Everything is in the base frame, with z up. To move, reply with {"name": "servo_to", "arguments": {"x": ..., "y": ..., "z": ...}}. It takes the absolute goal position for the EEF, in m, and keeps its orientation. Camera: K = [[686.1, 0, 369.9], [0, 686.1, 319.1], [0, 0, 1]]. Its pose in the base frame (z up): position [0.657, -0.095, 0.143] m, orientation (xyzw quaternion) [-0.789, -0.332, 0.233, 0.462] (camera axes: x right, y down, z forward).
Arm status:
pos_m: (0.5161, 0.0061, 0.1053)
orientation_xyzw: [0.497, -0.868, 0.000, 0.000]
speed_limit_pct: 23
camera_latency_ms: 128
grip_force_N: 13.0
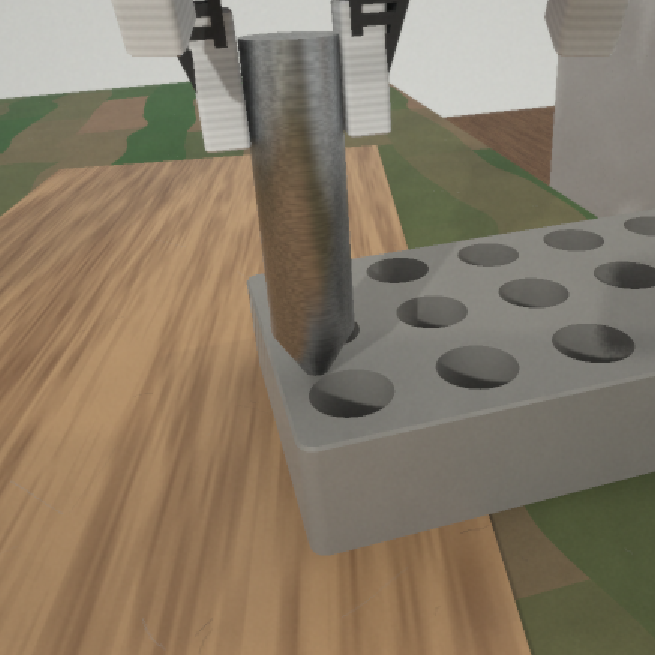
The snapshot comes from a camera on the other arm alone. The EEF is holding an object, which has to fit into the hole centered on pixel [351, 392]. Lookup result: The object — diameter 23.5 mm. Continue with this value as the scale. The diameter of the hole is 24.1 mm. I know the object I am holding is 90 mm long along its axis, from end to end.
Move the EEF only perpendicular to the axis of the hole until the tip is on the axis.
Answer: {"name": "servo_to", "arguments": {"x": 0.5304, "y": 0.0070, "z": 0.1053}}
